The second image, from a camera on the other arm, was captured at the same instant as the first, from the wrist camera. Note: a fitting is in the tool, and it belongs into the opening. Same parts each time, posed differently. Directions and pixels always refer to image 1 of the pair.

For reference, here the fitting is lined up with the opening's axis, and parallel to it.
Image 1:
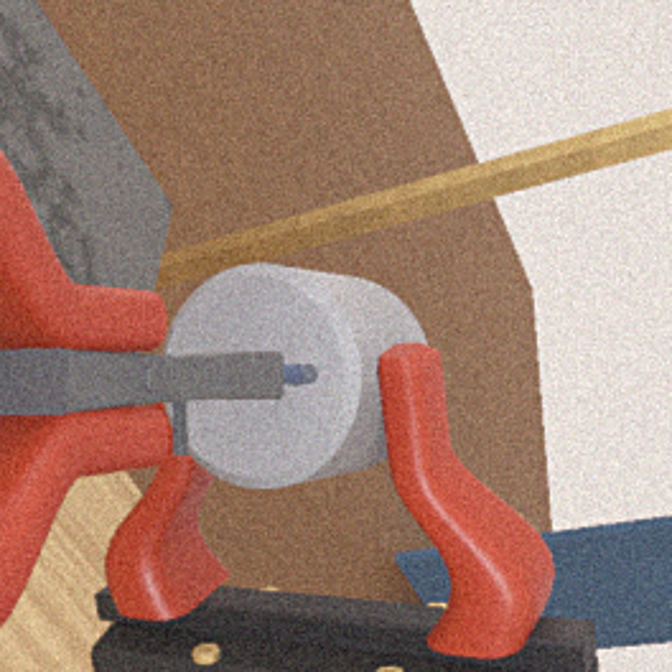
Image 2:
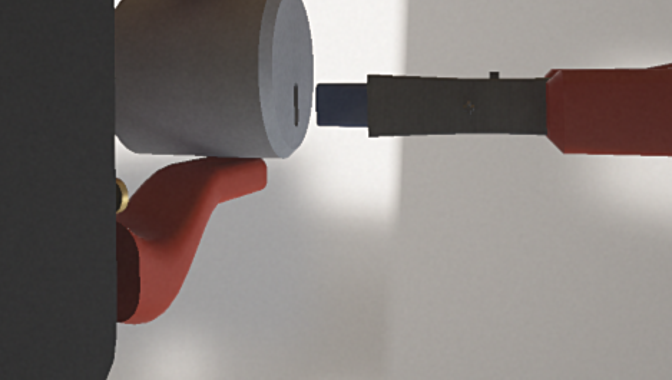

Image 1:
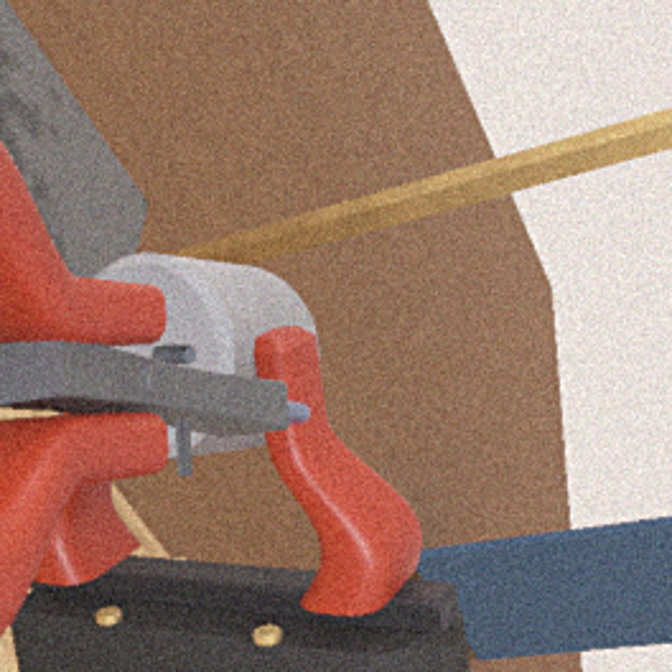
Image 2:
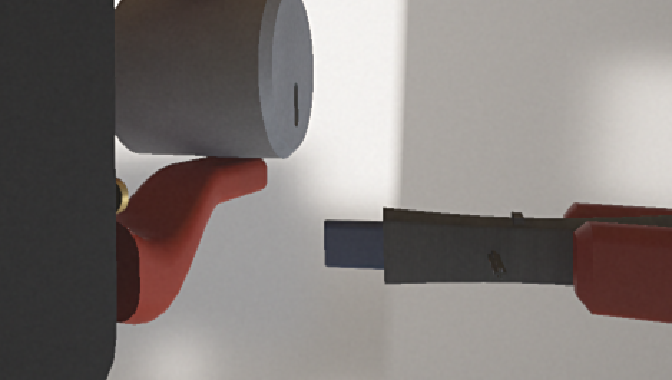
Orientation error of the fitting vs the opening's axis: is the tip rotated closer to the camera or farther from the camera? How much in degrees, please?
0°
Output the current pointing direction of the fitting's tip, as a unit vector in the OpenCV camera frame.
[0.55, 0.15, 0.82]

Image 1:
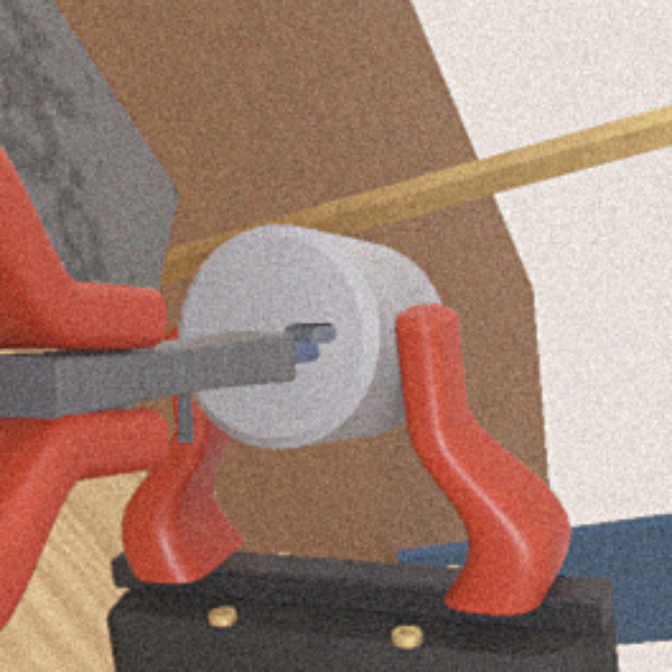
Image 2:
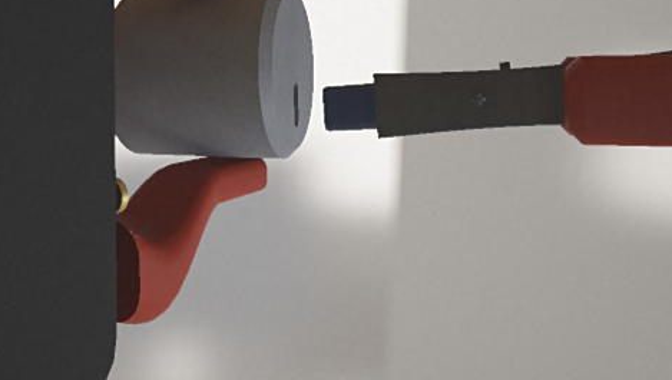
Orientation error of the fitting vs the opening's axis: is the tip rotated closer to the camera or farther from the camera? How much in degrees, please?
4° closer
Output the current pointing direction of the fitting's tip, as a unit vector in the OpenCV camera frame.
[0.58, -0.05, 0.81]
